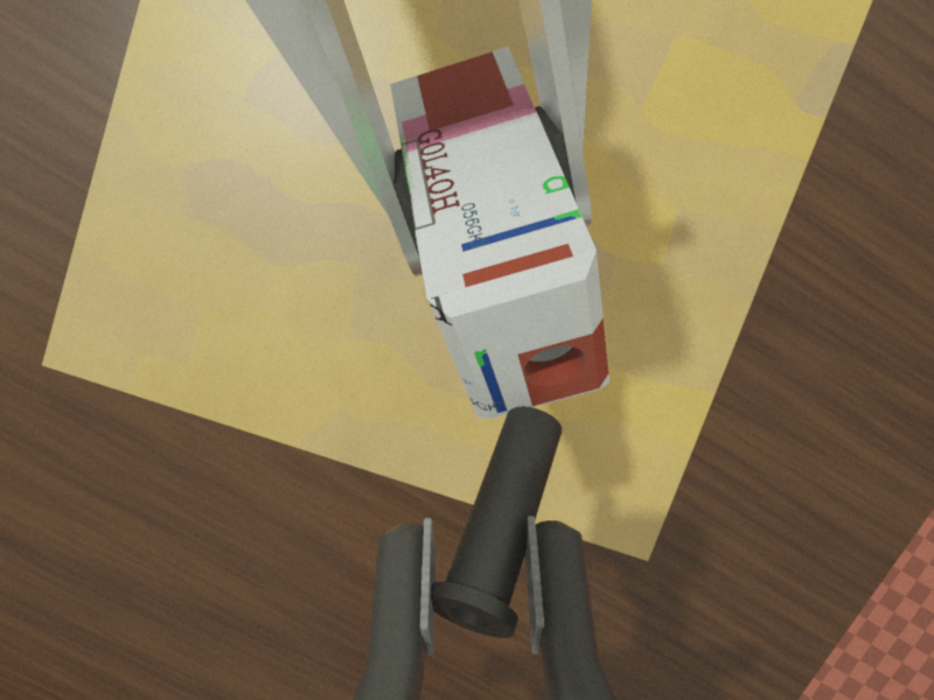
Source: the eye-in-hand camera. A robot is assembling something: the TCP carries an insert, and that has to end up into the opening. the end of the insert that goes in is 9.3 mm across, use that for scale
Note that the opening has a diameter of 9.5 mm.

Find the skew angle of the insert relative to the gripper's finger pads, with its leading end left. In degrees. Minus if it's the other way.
-20
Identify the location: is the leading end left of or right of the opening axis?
left
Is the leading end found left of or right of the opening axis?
left
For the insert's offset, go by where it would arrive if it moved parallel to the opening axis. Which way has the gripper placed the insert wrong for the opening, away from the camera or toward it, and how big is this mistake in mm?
Away from the camera, 10.3 mm.
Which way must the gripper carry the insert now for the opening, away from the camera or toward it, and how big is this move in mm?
Toward the camera, 10.3 mm.
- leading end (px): (534, 423)
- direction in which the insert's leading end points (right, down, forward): [0.33, -0.75, 0.57]
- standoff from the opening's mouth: 2.3 mm
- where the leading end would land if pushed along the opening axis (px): (530, 411)
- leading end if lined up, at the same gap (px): (559, 379)
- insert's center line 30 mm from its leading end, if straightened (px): (586, 613)
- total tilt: 29°
